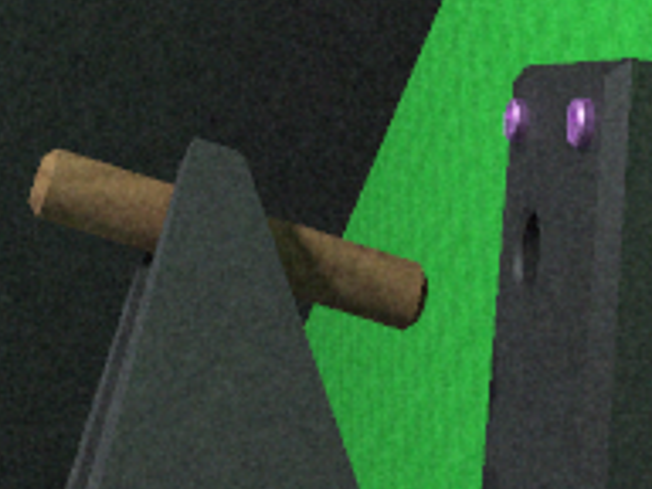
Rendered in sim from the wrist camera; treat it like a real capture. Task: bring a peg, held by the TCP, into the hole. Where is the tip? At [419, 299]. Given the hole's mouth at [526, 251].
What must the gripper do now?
Tilt the peg's back end 9.5° down in the image and 4.0° away from the camera, pivoting on its tip. Move the peg 0.005 m up in the image and 0.004 m towards the camera. Then slide it straight in.
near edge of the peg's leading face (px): [426, 300]
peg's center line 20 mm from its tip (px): [212, 234]
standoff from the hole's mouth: 0.009 m
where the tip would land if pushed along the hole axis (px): [510, 310]
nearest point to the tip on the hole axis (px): [434, 239]
